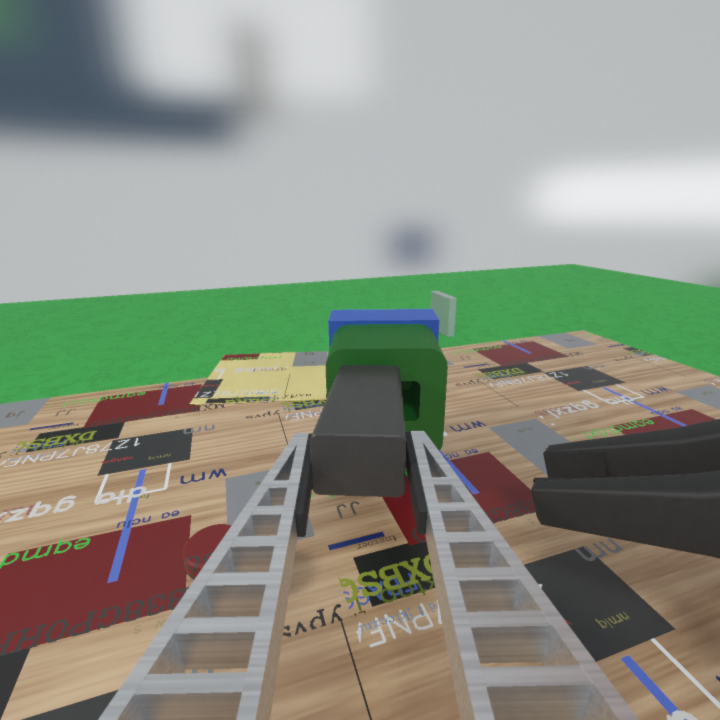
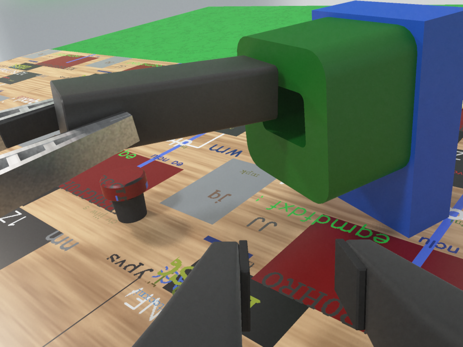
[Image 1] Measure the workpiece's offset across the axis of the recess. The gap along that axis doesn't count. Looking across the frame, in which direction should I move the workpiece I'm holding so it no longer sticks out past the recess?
To the right.
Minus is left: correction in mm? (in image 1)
9.6 mm
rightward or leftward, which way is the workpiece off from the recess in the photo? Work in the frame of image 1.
leftward
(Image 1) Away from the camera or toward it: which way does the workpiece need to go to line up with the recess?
away
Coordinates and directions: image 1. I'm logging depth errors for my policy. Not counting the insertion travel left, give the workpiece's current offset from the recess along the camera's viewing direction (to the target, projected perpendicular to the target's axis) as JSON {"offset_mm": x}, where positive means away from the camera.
{"offset_mm": -10.7}
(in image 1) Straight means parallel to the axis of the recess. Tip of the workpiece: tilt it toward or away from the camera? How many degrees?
Toward, 5.6°
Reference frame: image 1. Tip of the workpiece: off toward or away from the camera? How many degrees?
Away, 5.6°
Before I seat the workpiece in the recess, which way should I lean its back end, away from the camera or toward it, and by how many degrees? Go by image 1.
Away from the camera, by 5.6 degrees.
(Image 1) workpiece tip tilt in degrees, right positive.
2.4
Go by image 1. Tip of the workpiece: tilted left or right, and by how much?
Right by 2.4°
